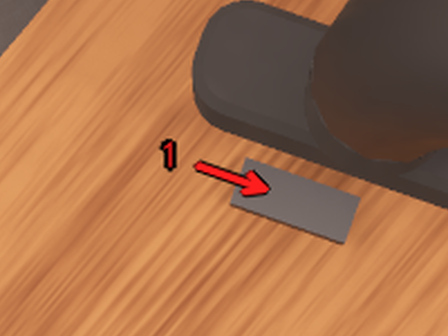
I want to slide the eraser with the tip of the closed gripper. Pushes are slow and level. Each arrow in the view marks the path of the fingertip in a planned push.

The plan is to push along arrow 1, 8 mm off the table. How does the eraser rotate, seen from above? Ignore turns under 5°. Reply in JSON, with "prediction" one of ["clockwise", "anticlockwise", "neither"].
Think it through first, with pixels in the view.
The push goes from [198, 166] to [264, 189].
In the view, it goes mostly right.
The center of mass is at [294, 201].
The push's line passes through the center of mass.
Pushing right, through the center of mass, slides it with almost no turn.
Answer: {"prediction": "neither"}
